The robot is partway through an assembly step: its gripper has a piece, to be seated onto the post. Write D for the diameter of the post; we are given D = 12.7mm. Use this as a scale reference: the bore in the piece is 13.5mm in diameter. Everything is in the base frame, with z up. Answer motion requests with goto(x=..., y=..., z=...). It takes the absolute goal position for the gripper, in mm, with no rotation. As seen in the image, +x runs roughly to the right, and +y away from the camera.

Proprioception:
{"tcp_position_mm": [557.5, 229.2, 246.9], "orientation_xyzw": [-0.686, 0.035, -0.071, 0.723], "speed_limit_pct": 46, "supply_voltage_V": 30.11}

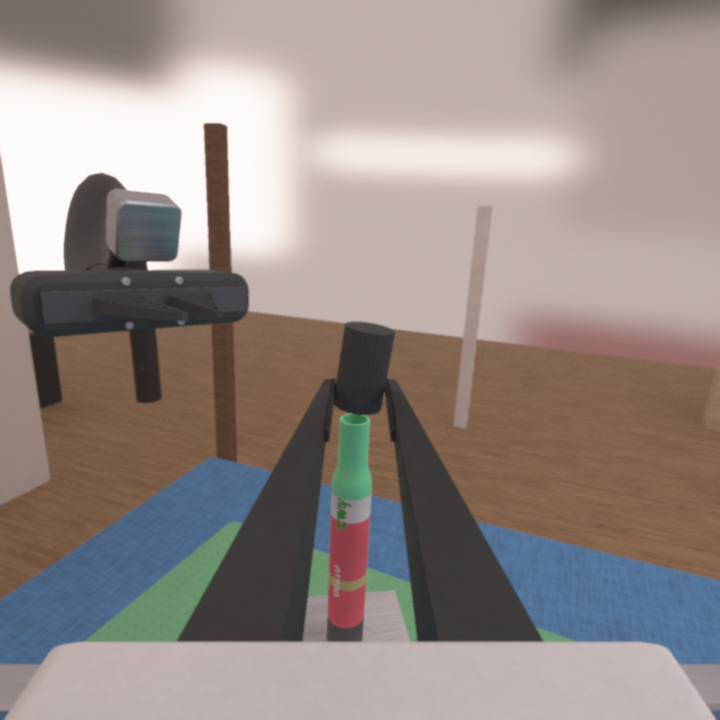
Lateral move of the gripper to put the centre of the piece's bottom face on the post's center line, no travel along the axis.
goto(x=559.7, y=246.2, z=246.9)
